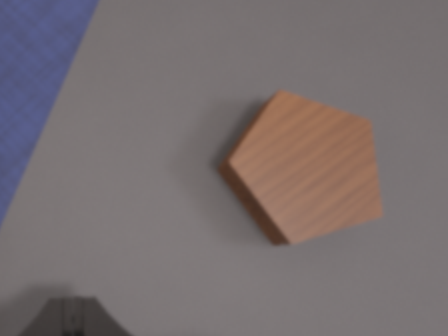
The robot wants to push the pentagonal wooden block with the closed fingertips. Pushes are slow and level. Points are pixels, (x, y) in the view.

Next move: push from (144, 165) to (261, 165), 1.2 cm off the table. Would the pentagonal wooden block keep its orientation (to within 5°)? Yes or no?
Yes
